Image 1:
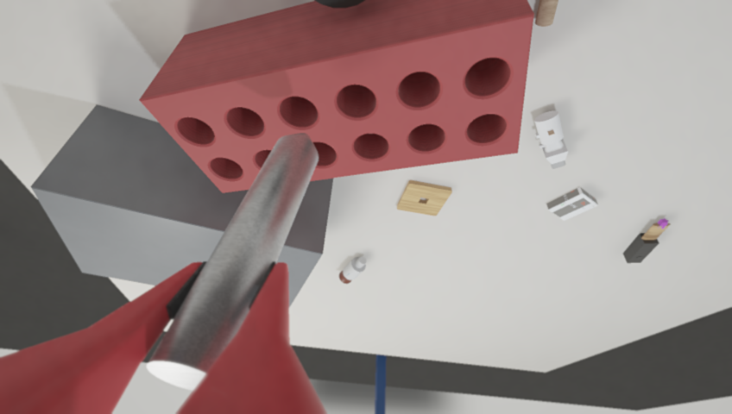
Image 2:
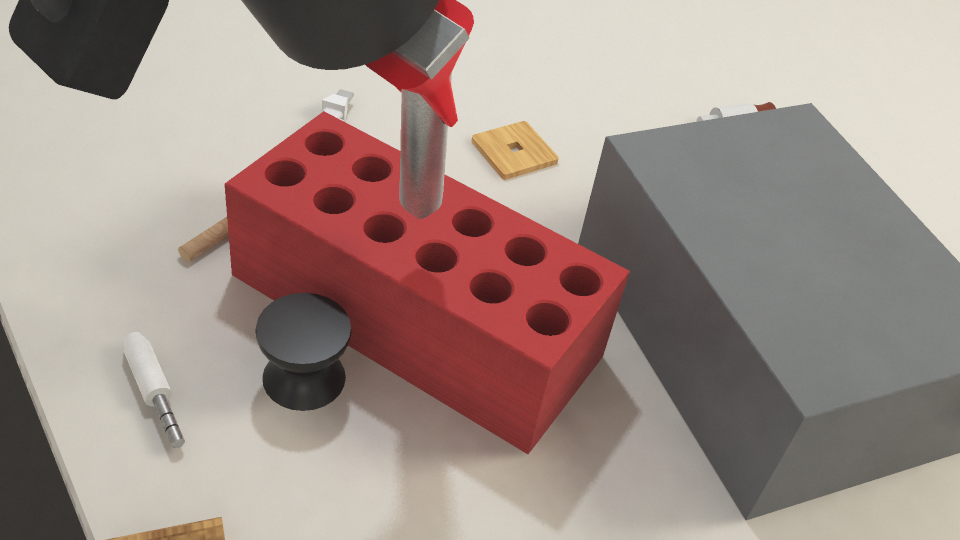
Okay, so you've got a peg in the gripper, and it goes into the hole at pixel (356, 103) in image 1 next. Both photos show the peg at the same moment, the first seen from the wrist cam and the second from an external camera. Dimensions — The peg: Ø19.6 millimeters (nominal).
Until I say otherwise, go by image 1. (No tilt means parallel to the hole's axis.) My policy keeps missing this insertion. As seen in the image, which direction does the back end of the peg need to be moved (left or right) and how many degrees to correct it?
Right, 8 degrees
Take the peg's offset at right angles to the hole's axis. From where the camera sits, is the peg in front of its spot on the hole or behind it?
behind
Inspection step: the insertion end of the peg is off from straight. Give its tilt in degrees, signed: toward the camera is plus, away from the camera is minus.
-7°
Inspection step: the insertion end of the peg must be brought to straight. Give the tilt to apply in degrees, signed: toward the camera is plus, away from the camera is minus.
7°
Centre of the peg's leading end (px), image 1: (304, 138)
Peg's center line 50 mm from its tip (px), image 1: (265, 216)
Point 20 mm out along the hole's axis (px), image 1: (353, 130)
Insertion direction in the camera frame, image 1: [0.05, -0.80, 0.60]
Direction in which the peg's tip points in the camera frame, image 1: [0.16, -0.69, 0.70]
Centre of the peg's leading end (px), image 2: (420, 213)
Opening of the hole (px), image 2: (384, 226)
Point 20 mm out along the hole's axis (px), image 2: (386, 196)
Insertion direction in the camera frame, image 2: [-0.11, 0.69, 0.71]
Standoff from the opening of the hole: 25.2 mm
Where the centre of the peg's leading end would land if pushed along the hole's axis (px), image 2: (416, 252)
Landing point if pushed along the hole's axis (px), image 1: (311, 104)
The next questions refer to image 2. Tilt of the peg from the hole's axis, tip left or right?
Right
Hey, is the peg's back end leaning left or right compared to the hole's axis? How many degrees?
Left, 2°
